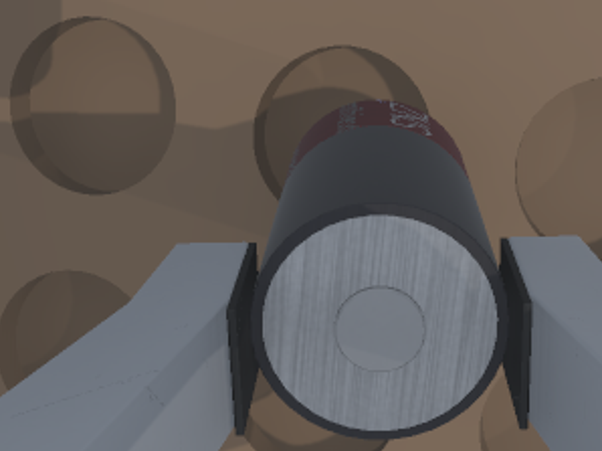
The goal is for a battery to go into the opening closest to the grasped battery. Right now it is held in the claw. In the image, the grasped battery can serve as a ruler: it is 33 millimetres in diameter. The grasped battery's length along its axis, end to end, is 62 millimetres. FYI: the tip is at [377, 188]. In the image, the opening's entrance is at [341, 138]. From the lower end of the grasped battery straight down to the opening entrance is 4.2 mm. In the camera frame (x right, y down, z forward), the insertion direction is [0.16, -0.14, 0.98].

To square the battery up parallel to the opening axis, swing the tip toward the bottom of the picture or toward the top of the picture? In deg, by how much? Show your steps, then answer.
Tip at [377, 188]
50 mm back along its center line: [379, 293]
If it were straight, that would be at [313, 222]
The difference has a component of 72.0 px toward the bottom of the picture
At about 7.29 px/mm, that's 72.0 / 7.29 = 9.9 mm
Its rear end leans asin(9.9 / 50) = 11° that way, so its tip points toward the top of the picture
Answer: Down, 11°
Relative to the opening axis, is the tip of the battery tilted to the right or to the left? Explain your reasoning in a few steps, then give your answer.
Tip at [377, 188]
50 mm back along its center line: [379, 293]
If it were straight, that would be at [313, 222]
The difference has a component of 62.7 px to the right
At about 7.24 px/mm, that's 62.7 / 7.24 = 8.7 mm
Its rear end leans asin(8.7 / 50) = 10° that way, so its tip points to the left
Answer: Left
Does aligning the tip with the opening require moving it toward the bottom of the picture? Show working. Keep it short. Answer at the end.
Tip at [377, 188], opening at [341, 138]
Gap along the axis ≈ 4.2 mm
Pushed straight in, it lands at [381, 186]
Its miss has a component of 46.7 px toward the bottom of the picture
Scale that way ≈ 5.35 px/mm
Offset = 46.7 / 5.35 = 8.7 mm
Answer: No
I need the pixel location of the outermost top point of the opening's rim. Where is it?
[341, 45]
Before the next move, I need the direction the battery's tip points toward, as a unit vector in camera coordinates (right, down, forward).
[-0.02, -0.33, 0.94]
